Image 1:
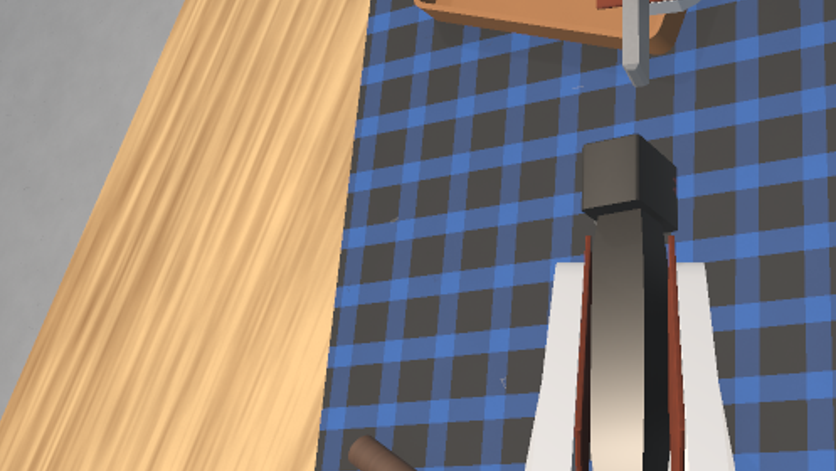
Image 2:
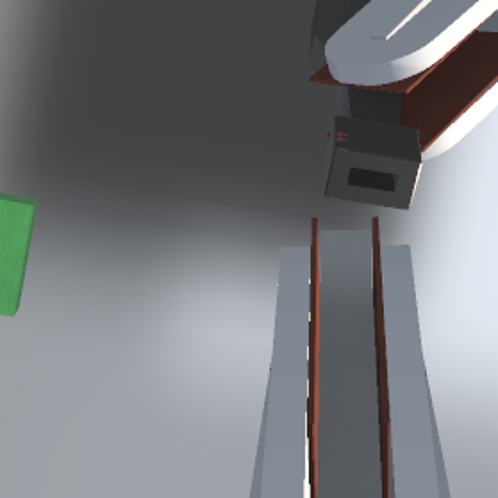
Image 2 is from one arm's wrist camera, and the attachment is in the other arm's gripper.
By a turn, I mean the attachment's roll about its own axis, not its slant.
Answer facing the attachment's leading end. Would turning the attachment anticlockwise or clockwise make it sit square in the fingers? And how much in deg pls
anticlockwise, 25.9°
